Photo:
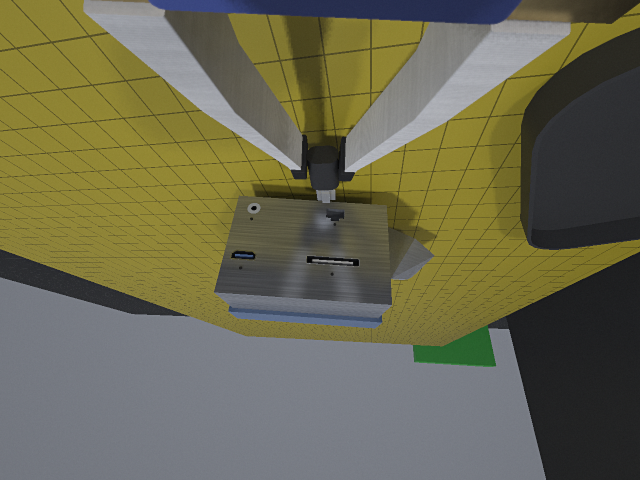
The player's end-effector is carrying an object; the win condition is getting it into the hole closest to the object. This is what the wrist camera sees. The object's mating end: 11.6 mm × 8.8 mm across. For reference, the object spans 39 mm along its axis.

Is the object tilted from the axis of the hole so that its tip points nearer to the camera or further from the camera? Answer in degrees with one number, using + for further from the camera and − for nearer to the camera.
+2

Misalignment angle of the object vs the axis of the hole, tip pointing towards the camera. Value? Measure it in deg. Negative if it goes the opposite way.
-2

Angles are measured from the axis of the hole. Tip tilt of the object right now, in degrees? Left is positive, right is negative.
-5°

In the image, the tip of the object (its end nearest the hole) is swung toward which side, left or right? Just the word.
right

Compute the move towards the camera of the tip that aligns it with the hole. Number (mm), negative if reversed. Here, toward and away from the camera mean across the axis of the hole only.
+7
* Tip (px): (326, 196)
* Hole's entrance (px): (335, 213)
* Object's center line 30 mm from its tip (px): (323, 165)
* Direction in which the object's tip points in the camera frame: [0.07, 0.45, 0.89]
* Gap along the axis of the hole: 9 mm
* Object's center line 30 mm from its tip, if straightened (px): (328, 164)
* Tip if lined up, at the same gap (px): (336, 205)
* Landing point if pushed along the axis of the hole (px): (326, 204)
